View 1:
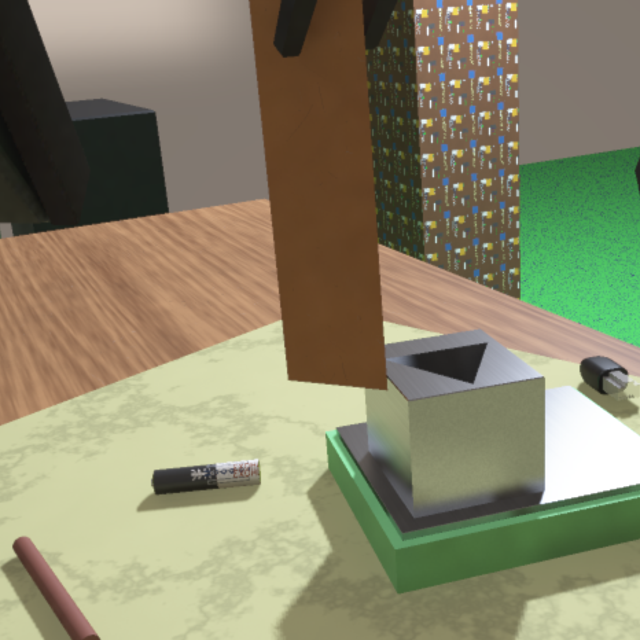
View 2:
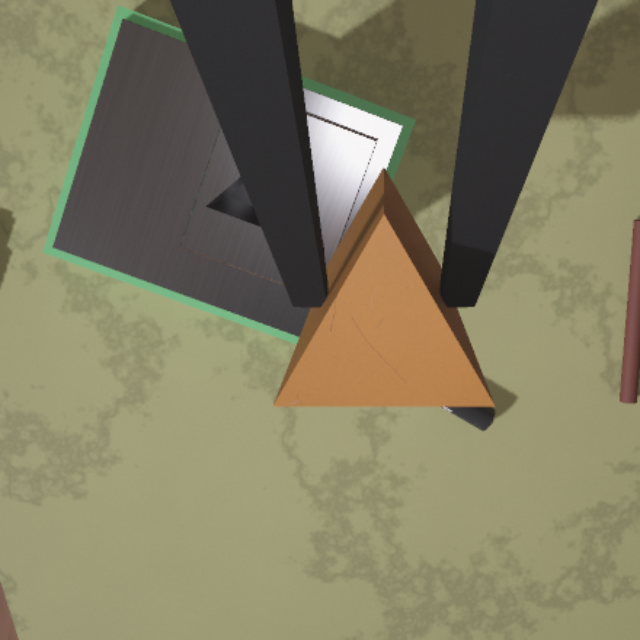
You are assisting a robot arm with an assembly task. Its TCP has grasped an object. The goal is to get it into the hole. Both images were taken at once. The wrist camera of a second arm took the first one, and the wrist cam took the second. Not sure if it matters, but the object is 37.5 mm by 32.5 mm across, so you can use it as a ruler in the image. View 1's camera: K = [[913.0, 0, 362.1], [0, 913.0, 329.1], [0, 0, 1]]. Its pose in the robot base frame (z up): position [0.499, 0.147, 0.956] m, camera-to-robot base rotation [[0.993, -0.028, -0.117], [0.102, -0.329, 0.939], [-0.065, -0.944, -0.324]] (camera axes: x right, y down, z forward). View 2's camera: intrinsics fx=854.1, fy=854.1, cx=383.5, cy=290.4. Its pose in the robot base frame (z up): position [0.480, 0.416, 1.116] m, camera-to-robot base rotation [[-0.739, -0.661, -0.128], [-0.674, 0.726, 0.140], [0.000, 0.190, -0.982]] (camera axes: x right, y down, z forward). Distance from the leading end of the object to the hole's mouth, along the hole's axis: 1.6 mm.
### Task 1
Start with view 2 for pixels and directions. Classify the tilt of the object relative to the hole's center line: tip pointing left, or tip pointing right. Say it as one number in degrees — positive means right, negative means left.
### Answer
0

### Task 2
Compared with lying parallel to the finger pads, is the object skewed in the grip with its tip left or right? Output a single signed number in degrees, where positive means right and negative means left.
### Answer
0

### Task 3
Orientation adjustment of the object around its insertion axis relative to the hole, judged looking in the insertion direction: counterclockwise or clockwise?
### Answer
clockwise

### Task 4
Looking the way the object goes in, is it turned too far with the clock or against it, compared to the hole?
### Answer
Against it

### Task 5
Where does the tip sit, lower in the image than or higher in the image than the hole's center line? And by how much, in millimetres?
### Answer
12.4 mm lower

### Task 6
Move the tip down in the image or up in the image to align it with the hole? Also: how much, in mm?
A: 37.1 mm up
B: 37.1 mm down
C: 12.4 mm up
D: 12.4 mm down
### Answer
C

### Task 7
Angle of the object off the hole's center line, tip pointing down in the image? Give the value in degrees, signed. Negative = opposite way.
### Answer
0
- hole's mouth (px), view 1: (447, 361)
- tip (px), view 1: (349, 373)
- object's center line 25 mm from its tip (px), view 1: (344, 305)
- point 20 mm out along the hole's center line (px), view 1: (446, 308)
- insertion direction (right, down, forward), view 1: [0.06, 0.94, 0.32]
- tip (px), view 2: (383, 232)
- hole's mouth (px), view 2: (277, 194)
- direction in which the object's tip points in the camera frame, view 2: [0.00, -0.20, 0.98]
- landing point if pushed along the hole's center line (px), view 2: (383, 232)
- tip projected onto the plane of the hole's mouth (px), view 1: (350, 378)

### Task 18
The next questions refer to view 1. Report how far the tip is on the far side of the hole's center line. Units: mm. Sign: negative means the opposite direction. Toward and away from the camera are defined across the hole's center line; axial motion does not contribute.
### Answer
-11.4

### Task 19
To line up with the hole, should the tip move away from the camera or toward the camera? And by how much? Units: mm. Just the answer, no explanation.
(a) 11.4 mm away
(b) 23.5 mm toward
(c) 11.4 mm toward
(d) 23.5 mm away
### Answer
a
